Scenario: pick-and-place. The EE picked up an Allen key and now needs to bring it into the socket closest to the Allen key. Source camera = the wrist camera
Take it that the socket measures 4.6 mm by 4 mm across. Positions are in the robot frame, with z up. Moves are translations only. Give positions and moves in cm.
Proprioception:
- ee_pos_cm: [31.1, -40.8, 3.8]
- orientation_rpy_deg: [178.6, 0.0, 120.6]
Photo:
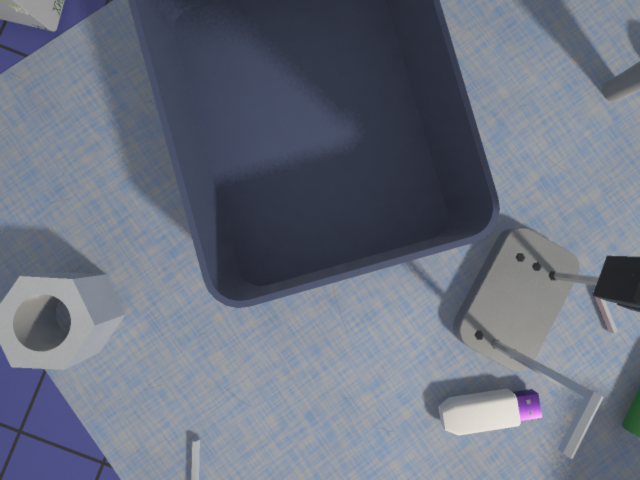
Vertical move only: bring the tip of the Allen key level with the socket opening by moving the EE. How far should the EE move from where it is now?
[0.0, 0.0, -0.1]
